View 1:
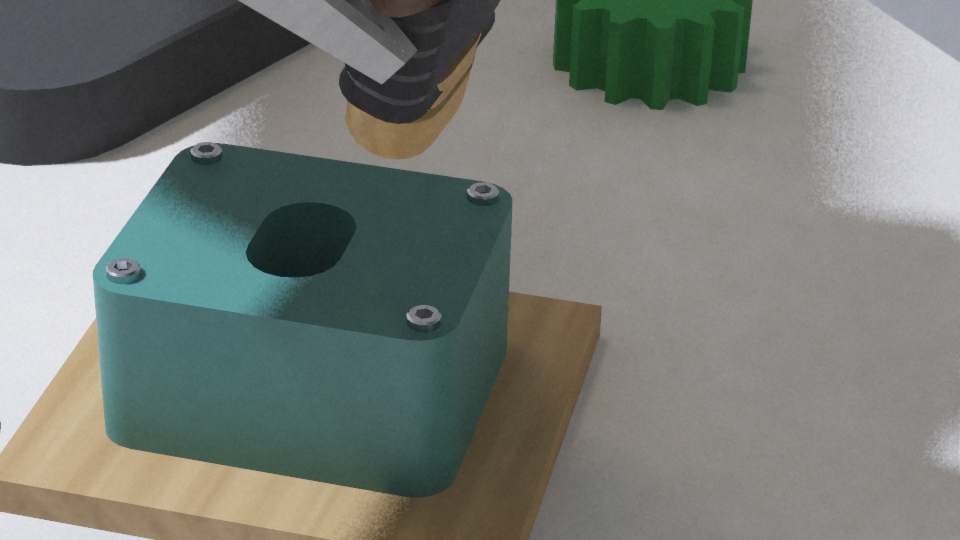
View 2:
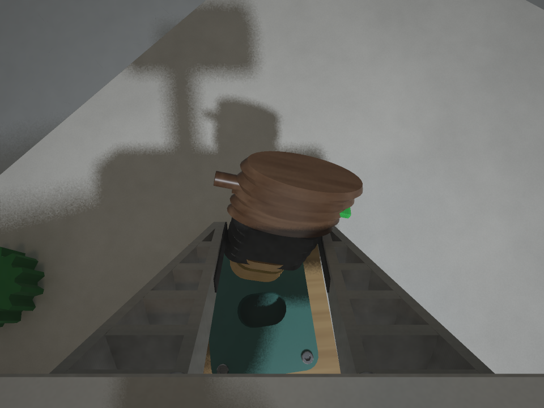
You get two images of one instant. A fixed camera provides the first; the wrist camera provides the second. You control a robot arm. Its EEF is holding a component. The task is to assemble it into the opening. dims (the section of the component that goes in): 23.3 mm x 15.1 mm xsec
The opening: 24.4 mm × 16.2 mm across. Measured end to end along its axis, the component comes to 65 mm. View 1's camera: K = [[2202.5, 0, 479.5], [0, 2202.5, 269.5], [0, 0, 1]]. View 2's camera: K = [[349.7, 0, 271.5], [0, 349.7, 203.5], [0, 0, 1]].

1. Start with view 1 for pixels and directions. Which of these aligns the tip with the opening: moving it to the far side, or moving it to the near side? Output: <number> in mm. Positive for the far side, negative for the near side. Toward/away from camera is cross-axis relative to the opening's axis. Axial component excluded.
6
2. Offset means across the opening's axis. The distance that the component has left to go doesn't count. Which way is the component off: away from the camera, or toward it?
toward
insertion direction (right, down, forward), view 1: [-0.03, 0.84, 0.54]
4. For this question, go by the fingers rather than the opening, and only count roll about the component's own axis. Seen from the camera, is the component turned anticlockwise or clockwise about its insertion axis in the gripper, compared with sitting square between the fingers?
Clockwise
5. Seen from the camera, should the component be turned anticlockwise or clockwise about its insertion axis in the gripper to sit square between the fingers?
Anticlockwise
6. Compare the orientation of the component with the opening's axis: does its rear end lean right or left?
right
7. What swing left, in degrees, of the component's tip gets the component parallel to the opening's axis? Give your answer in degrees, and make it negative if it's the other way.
-8.0
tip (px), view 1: (403,109)
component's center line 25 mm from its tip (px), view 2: (270,237)
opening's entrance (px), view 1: (301,238)
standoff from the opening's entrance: 28 mm
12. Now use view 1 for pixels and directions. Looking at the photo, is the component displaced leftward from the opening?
No
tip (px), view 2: (255,265)
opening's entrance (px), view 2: (261,309)
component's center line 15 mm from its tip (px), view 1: (418,47)
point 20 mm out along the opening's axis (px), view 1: (299,135)
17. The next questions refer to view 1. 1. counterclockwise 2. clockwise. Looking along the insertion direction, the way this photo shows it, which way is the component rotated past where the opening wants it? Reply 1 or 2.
2
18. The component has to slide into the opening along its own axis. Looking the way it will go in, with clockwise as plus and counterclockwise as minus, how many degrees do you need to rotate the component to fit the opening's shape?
-12.2°
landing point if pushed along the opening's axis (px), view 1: (402,256)
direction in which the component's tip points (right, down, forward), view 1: [-0.18, 0.58, 0.79]
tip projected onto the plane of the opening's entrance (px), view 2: (258,273)
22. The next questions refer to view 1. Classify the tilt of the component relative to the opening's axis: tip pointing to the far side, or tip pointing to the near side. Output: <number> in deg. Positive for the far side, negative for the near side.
21.3
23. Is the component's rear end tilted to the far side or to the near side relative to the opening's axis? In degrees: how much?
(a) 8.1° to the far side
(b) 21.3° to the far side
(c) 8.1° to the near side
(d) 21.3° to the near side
d
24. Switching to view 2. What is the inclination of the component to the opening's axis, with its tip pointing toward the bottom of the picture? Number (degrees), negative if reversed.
16.0
